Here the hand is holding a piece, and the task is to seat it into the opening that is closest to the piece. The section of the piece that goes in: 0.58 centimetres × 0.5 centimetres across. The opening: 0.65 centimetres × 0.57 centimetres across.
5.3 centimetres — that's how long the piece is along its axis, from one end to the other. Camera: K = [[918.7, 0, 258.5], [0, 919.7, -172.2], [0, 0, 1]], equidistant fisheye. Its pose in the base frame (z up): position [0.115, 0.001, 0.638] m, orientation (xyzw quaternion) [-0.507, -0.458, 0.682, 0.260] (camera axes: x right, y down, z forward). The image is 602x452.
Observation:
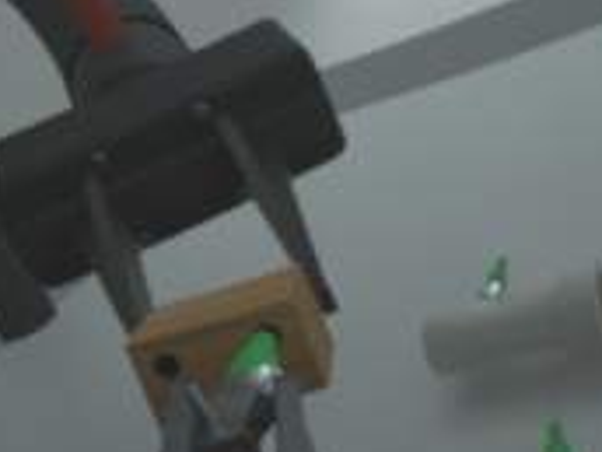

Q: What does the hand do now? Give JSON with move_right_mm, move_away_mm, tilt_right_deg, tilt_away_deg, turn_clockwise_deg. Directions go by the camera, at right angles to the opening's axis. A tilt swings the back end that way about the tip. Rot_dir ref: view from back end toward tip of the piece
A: {"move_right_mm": 0.1, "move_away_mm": 0.0, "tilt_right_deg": 0, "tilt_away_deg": -1, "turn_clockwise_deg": 10}
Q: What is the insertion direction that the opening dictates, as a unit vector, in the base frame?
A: [-0.92, -0.36, -0.18]
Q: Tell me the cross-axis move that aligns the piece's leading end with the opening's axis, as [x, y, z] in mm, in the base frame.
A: [0.0, 0.1, -0.1]
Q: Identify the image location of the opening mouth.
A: [267, 336]
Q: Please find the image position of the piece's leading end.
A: [264, 343]
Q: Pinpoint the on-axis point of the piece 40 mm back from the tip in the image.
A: [234, 427]
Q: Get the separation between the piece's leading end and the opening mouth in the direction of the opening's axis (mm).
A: 4 mm
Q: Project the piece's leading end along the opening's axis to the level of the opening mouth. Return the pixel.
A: [266, 336]
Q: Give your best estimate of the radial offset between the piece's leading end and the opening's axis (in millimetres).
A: 0 mm
